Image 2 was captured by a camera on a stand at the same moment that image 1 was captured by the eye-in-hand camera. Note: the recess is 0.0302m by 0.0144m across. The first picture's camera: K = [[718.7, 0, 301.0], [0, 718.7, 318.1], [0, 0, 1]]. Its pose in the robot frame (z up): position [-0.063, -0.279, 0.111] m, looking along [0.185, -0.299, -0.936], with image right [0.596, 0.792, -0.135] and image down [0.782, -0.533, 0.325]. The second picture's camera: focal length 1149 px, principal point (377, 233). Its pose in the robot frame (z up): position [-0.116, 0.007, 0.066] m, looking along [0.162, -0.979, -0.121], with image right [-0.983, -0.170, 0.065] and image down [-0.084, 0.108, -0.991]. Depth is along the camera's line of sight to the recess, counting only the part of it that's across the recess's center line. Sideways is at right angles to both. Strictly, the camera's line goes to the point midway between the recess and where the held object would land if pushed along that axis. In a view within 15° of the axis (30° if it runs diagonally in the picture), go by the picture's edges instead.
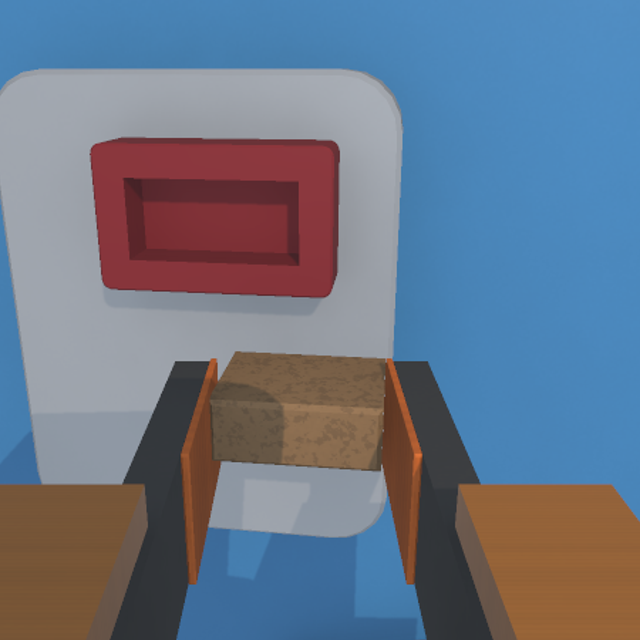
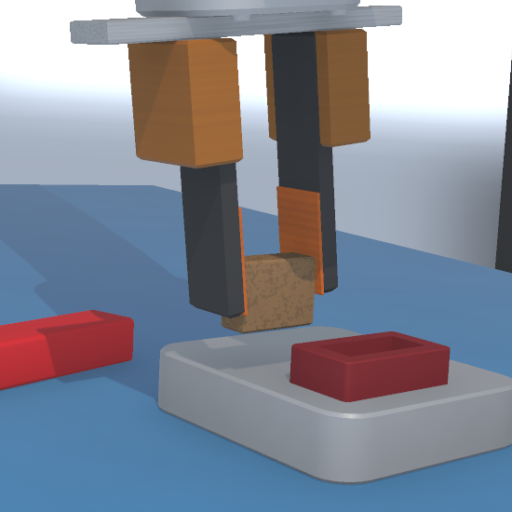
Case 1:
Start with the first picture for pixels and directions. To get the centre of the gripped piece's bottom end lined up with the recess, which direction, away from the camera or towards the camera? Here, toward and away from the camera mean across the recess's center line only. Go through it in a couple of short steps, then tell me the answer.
The first picture: leading end at (310, 380), recess at (211, 222)
The second picture: leading end at (267, 326), recess at (372, 345)
Let g be the gap along the axis, d the offset away from the first picture's camera, and s the offset to the right in the first picture
s ≈ 29.1 mm
In the first picture it looks 3.8 mm out along the axis: 0.32 g + 0.88 d - 0.34 s = 3.8
In the second picture it looks 3.7 mm out along the axis: 0.98 g + 0.21 d - 0.05 s = 3.7
Solving: g = 2.1 mm, d = 14.8 mm
Final answer: Towards
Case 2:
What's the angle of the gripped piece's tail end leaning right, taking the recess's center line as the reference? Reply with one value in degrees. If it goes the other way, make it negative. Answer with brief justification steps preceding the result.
Leading end at (310, 380)
20 mm back along its center line: (295, 434)
If it were straight, that would be at (293, 434)
The difference has a component of 1.2 px right
At about 6.55 px/mm, that's 1.2 / 6.55 = 0.2 mm
Its tail end leans asin(0.2 / 20) = 1° that way, so its leading end points left
Final answer: 1
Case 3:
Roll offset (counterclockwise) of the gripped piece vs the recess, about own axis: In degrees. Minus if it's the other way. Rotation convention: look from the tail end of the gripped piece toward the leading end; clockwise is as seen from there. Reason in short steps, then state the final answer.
Across its leading end, its midline runs from (241, 377) to (380, 384)
Matched to the recess, that would run from (241, 377) to (380, 384)
So it's rolled about 0°
Final answer: 0
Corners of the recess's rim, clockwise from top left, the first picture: (123, 177), (298, 181), (299, 266), (129, 260)
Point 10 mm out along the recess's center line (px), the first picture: (195, 234)
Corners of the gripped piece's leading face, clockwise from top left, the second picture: (224, 327), (290, 319), (309, 325), (243, 333)
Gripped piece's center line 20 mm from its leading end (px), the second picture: (270, 260)
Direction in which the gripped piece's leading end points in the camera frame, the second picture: [-0.06, 0.99, 0.13]
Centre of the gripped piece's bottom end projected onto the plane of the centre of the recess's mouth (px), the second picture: (267, 333)
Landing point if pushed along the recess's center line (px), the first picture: (311, 376)
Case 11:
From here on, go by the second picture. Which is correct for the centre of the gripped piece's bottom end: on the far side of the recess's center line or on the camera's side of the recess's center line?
Far side
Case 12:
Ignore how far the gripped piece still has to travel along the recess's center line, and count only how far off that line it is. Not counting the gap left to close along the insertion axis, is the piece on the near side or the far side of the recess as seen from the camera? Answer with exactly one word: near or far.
far
